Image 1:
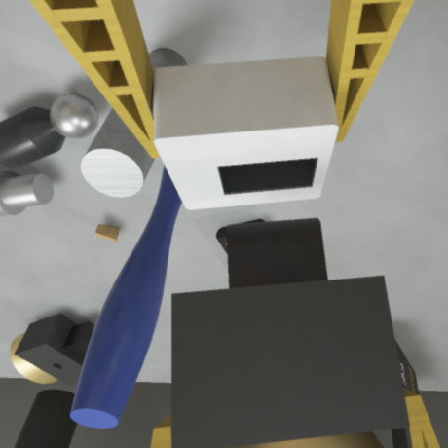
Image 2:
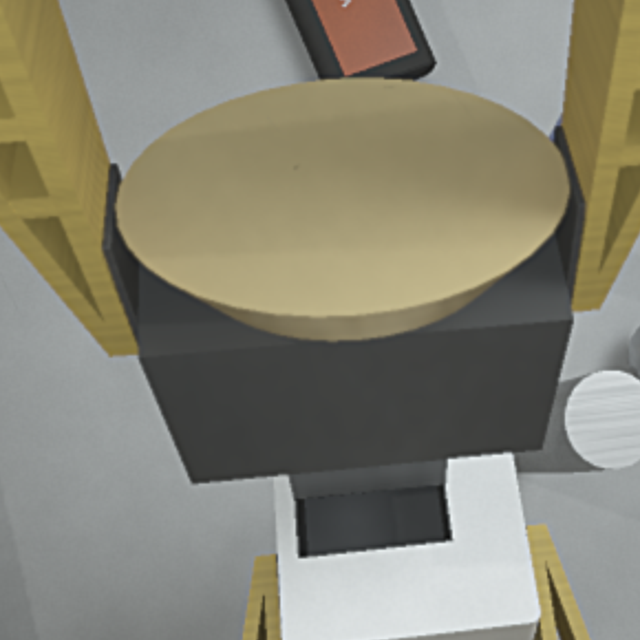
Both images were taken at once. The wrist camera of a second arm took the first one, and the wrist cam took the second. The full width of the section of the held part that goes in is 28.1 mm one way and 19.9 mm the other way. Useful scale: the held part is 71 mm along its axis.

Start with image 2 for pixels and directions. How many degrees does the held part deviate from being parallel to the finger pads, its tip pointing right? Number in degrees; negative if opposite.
-1

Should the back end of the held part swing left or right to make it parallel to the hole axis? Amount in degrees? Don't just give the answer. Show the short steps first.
Tip at [365, 446]
50 mm back along its center line: [353, 286]
If it were straight, that would be at [346, 287]
The difference has a component of 6.9 px right
At about 6.86 px/mm, that's 6.9 / 6.86 = 1.0 mm
Its back end leans asin(1.0 / 50) = 1° that way, so its tip points left
So: Left, 1°

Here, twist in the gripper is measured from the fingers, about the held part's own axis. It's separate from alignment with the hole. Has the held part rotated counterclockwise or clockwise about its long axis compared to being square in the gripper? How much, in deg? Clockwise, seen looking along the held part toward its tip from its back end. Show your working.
Across its tip, its midline runs from [294, 453] to [435, 440]
Square in the fingers, that would run from [294, 453] to [435, 440]
So it's rolled about 0°
So: 0°

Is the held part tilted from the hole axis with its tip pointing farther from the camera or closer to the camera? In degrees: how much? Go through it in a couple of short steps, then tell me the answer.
Tip at [365, 446]
50 mm back along its center line: [353, 286]
If it were straight, that would be at [346, 287]
The difference has a component of 0.2 px farther from the camera
At about 5.55 px/mm, that's 0.2 / 5.55 = 0.0 mm
Its back end leans asin(0.0 / 50) = 0° that way
So: 0°

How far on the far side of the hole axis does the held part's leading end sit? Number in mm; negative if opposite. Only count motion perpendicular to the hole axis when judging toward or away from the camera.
2.6

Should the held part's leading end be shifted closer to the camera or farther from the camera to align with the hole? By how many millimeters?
Closer, 2.6 mm
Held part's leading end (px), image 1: [273, 230]
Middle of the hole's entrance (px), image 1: [268, 177]
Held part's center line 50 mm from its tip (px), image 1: [287, 401]
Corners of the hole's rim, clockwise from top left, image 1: [218, 166], [316, 158], [310, 186], [225, 194]
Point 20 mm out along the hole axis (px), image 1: [274, 235]
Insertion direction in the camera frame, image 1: [-0.11, -0.93, 0.36]
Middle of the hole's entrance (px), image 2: [370, 498]
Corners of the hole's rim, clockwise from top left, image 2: [294, 458], [437, 443], [450, 539], [300, 556]
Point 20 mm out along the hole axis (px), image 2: [365, 452]
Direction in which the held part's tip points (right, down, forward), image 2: [-0.02, 0.48, 0.88]
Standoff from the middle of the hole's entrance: 17.5 mm
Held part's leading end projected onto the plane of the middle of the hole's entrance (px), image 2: [370, 486]
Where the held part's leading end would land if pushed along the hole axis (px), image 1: [267, 180]

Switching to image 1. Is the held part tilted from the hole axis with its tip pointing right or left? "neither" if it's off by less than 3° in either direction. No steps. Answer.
neither
